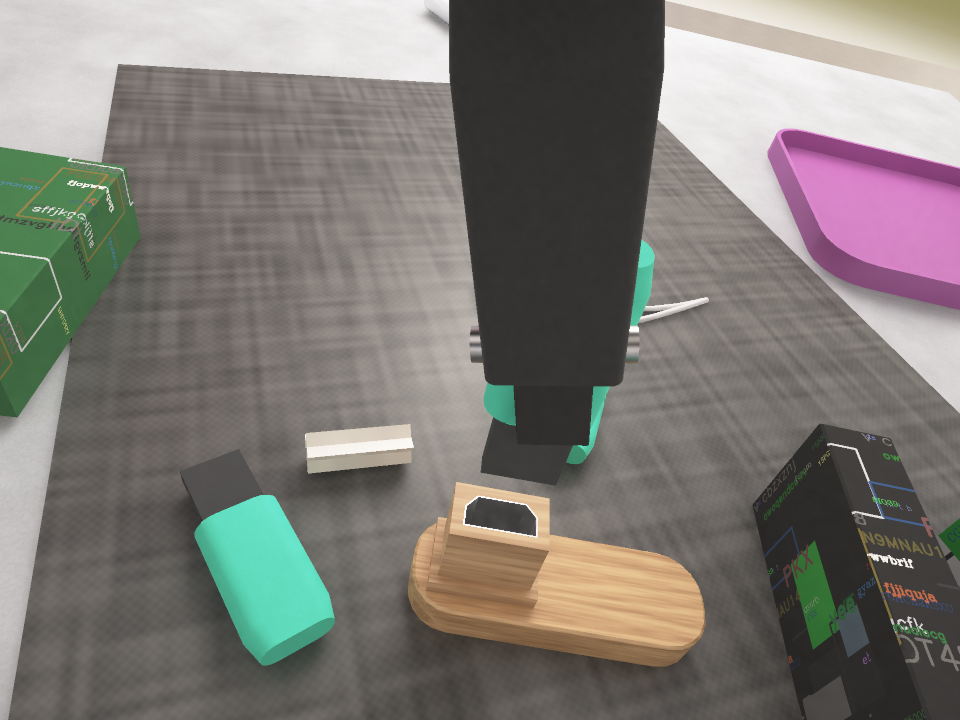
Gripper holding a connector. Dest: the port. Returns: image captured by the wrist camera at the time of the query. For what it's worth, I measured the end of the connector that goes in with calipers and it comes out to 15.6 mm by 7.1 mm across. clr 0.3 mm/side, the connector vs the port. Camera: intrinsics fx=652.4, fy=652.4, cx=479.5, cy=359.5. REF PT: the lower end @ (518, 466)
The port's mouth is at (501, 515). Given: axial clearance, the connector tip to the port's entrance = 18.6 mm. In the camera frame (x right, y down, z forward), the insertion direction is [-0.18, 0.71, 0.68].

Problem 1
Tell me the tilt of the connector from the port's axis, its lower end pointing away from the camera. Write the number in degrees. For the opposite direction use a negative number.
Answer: 0
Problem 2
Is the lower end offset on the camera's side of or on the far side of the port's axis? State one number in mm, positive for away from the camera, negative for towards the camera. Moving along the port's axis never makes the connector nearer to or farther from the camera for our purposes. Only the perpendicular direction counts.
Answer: -0.1
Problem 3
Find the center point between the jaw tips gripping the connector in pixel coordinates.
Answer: (553, 399)
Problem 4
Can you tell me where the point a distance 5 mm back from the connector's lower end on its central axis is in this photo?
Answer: (523, 451)
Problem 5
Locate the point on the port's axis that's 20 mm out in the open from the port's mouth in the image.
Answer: (520, 462)
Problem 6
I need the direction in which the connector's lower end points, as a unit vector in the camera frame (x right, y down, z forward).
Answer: [-0.17, 0.71, 0.68]
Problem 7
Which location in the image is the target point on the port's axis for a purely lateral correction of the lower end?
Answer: (519, 466)
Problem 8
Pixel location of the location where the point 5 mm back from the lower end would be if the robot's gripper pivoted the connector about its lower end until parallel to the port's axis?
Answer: (524, 451)
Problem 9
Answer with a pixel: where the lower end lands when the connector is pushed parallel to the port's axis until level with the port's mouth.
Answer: (500, 515)
